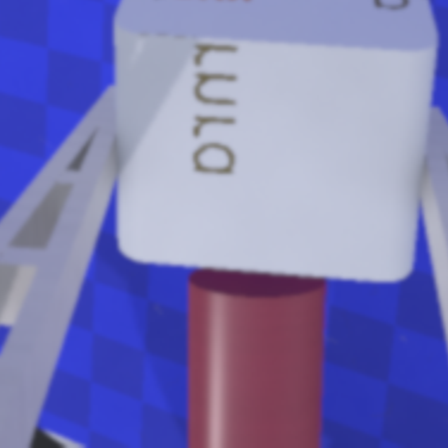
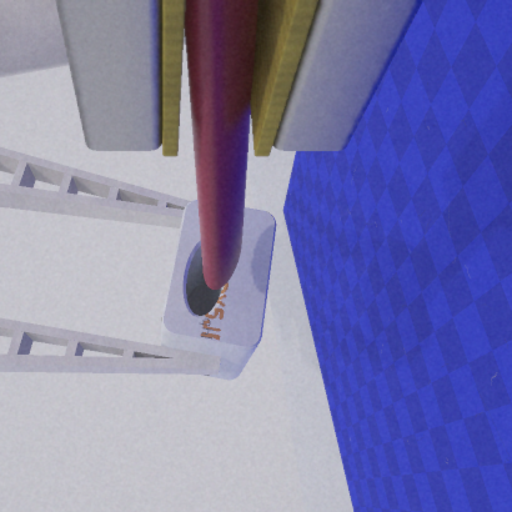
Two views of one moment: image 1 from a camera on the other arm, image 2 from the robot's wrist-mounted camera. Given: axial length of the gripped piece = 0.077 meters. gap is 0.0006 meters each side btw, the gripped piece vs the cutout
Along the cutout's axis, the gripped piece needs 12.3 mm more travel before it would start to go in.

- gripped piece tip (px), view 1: (256, 279)
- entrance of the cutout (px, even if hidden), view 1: (247, 226)
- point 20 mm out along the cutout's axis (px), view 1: (243, 332)
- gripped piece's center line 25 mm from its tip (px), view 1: (254, 416)
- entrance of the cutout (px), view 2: (206, 275)
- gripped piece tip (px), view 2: (222, 251)
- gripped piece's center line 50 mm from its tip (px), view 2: (222, 96)
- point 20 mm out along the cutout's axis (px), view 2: (213, 240)
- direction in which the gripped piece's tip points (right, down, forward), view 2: [0.11, 0.41, 0.91]
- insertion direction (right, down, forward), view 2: [0.00, 0.37, 0.93]
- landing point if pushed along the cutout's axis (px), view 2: (217, 272)
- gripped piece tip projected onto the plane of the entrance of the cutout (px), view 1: (259, 213)

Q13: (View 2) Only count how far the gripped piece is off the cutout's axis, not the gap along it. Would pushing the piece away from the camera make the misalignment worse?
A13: Yes

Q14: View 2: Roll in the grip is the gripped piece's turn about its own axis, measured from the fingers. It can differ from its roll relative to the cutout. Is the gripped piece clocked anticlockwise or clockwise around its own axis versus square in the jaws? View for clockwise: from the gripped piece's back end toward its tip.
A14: clockwise

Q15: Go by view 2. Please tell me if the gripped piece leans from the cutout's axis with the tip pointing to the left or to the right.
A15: right

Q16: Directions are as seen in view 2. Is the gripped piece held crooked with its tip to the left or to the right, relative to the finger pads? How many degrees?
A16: right, 6 deg

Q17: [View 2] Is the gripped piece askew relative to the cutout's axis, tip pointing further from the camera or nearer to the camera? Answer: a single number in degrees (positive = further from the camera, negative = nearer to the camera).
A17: -1

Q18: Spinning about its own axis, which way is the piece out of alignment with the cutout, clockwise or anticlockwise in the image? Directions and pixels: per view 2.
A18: It's out clockwise.

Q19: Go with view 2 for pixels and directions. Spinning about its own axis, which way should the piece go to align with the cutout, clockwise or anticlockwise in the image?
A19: It should go anticlockwise.

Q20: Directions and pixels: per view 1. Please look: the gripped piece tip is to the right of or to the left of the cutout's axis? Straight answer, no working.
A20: right
